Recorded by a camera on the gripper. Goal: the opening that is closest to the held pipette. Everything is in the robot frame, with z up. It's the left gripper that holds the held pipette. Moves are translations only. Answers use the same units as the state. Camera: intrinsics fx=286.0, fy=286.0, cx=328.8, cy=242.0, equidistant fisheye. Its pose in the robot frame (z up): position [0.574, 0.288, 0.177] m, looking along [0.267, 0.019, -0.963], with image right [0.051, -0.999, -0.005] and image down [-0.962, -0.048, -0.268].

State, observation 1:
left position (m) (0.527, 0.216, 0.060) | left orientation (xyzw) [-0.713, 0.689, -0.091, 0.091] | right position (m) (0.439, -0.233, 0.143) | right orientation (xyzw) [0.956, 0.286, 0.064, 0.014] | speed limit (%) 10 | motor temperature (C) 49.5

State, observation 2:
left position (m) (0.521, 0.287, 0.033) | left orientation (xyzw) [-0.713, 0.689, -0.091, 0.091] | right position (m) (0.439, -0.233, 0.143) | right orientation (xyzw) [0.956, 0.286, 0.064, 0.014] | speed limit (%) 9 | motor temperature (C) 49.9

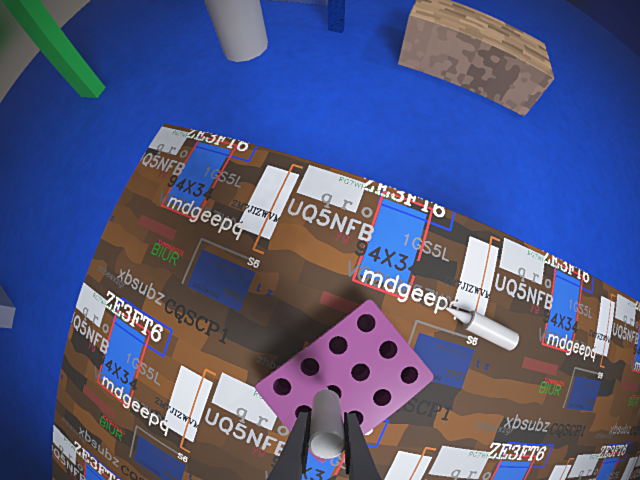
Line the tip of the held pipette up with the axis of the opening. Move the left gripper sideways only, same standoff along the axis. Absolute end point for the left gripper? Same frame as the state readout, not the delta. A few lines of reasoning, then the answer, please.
Now at (0.521, 0.287, 0.033)
Move by (-0.005, -0.004, 0.000)
x: 0.521 - 0.005 = 0.516
y: 0.287 - 0.004 = 0.283
z: 0.033 + 0.000 = 0.033
Final answer: (0.516, 0.283, 0.033)
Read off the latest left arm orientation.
[-0.713, 0.689, -0.091, 0.091]
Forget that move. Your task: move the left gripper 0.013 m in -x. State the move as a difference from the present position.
(-0.013, 0.000, 0.000)
